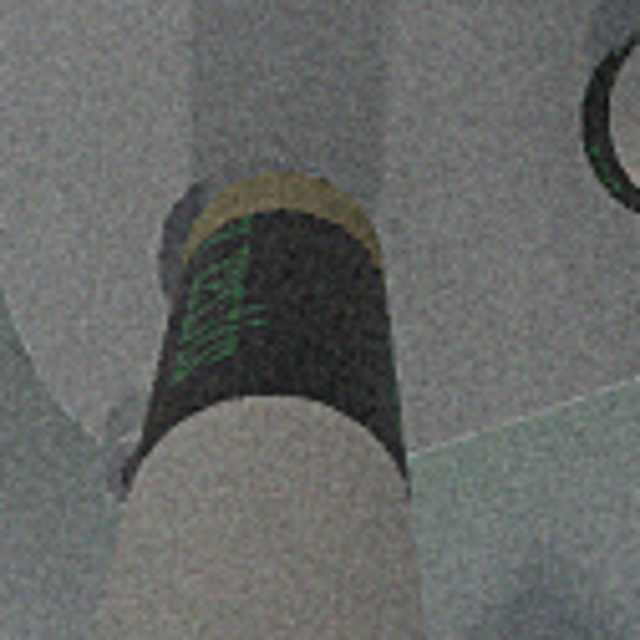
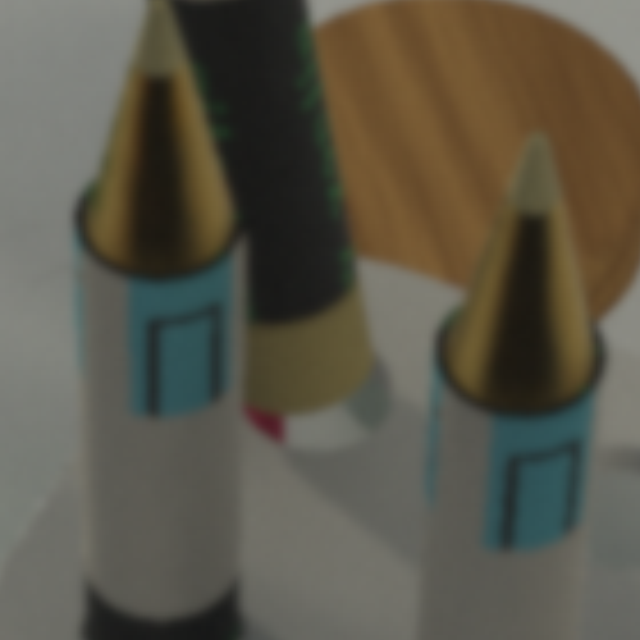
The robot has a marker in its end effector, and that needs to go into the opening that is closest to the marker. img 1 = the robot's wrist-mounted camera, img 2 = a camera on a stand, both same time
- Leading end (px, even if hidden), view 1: (284, 265)
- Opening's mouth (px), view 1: (261, 259)
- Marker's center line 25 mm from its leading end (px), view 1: (277, 374)
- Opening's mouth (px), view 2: (316, 390)
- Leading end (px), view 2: (302, 373)
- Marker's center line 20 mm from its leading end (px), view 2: (269, 211)
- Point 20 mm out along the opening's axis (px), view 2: (320, 252)
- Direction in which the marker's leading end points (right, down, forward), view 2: [0.10, 0.77, 0.63]
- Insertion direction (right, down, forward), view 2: [-0.08, 0.66, 0.75]
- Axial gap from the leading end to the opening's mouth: 3.6 mm
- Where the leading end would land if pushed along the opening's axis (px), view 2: (301, 397)
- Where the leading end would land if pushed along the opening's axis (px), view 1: (284, 264)
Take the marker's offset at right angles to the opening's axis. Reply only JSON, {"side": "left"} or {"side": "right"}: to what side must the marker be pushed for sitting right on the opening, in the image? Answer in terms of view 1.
{"side": "left"}
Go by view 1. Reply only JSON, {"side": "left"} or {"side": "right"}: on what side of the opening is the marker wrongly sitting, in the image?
{"side": "right"}
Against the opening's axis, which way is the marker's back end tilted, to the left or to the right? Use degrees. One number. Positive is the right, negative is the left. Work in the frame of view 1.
0
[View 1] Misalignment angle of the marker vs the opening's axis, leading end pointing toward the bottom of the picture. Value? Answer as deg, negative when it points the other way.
-14
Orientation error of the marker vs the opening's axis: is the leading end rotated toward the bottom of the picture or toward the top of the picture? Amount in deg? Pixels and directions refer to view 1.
14 deg up
